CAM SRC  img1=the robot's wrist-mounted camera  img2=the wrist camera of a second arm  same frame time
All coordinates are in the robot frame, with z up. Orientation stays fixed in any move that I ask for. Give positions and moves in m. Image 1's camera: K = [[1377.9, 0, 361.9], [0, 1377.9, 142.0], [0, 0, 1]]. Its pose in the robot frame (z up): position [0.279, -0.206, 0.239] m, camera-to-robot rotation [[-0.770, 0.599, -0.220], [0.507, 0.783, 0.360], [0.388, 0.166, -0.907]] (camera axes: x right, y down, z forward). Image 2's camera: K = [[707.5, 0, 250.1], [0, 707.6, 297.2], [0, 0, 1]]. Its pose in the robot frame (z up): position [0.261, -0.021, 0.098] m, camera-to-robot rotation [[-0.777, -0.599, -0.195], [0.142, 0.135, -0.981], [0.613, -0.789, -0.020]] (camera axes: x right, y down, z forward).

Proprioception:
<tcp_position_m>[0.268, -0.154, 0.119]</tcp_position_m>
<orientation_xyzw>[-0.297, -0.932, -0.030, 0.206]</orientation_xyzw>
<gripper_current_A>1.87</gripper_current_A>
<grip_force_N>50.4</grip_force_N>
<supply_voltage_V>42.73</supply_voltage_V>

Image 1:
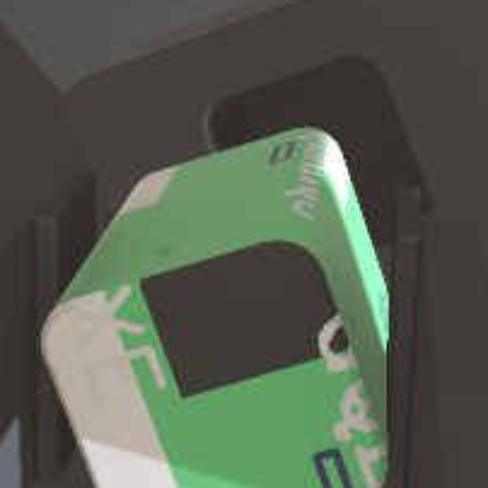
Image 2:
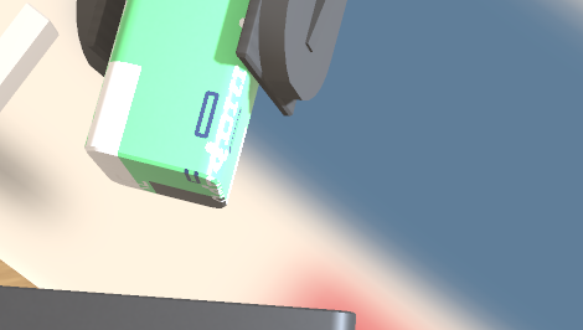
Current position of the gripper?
[0.268, -0.154, 0.119]

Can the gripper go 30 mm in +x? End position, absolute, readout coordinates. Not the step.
[0.298, -0.154, 0.119]
